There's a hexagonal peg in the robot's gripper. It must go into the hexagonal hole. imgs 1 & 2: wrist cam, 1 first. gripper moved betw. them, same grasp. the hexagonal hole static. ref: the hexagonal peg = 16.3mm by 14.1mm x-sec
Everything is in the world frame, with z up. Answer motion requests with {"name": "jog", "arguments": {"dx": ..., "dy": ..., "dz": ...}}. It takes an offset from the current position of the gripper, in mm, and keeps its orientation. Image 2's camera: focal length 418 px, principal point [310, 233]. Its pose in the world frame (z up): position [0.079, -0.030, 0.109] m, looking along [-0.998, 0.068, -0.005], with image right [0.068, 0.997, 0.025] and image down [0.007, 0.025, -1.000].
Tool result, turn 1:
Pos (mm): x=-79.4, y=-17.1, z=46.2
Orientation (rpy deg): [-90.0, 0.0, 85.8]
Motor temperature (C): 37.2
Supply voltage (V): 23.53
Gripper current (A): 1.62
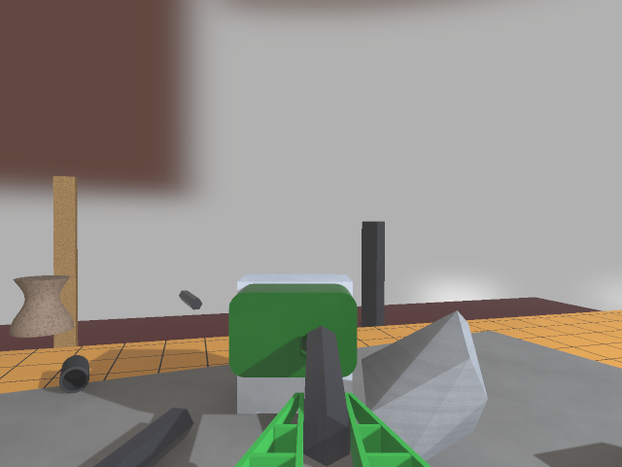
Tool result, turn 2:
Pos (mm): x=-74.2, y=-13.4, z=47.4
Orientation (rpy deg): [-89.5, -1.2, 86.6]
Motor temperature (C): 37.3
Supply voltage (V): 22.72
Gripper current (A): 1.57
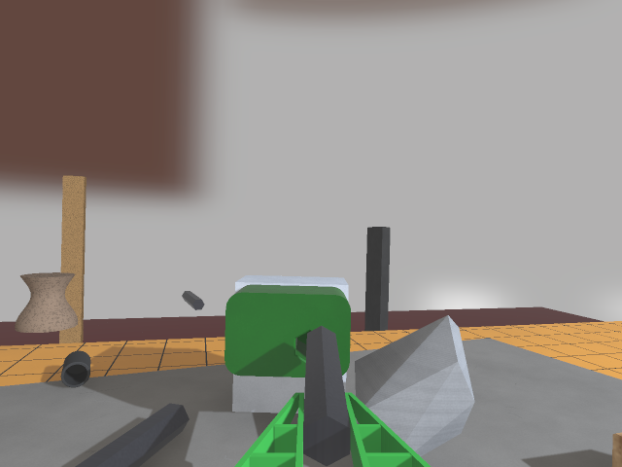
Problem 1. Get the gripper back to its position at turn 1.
{"name": "jog", "arguments": {"dx": -5.2, "dy": -3.7, "dz": -1.2}}
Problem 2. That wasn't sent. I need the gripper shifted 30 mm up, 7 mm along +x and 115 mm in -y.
{"name": "jog", "arguments": {"dx": 7.0, "dy": -115.0, "dz": 30.0}}
